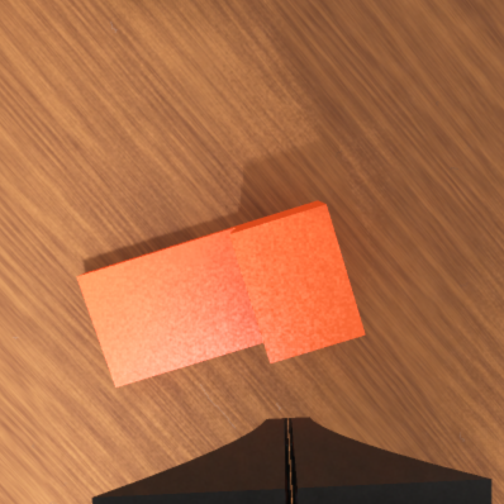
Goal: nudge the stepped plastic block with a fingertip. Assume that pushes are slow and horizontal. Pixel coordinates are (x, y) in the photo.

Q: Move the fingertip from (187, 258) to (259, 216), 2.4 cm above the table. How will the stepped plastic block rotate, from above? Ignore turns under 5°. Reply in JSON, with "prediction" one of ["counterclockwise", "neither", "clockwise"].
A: {"prediction": "clockwise"}
